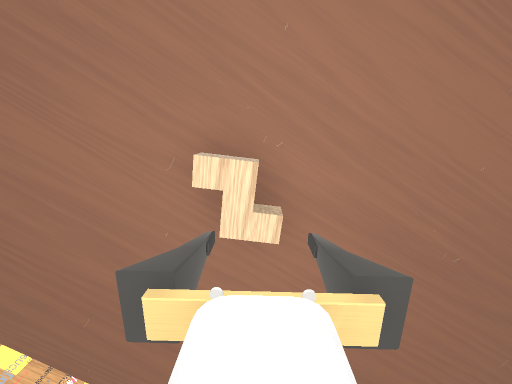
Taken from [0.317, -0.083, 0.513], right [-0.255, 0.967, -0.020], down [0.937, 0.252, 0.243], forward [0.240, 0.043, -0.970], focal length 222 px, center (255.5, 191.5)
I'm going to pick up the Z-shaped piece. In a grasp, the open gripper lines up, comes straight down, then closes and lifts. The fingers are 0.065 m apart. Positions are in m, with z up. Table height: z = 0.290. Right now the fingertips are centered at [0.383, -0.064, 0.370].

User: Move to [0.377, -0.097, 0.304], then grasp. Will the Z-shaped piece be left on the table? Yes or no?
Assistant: No
